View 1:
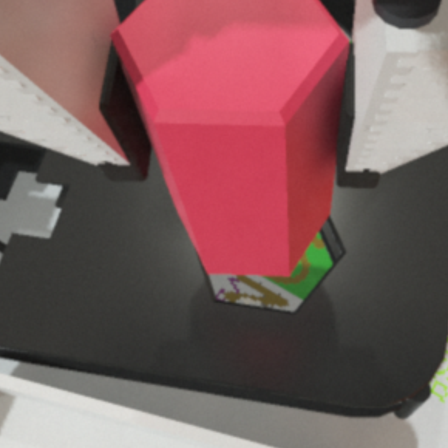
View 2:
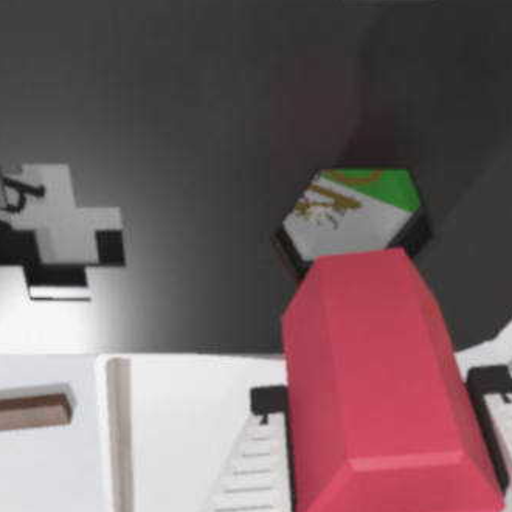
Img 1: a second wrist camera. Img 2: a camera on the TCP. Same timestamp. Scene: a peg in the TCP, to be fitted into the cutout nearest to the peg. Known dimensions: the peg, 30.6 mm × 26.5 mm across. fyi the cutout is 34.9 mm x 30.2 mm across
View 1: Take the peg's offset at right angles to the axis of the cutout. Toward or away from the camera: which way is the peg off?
Toward the camera
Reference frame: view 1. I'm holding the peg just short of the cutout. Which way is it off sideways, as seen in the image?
Left.
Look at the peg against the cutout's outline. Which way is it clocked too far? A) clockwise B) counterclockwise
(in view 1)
B
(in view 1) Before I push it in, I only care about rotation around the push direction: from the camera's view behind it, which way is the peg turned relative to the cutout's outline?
Counterclockwise
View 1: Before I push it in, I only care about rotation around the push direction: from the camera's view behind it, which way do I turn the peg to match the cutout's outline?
Clockwise
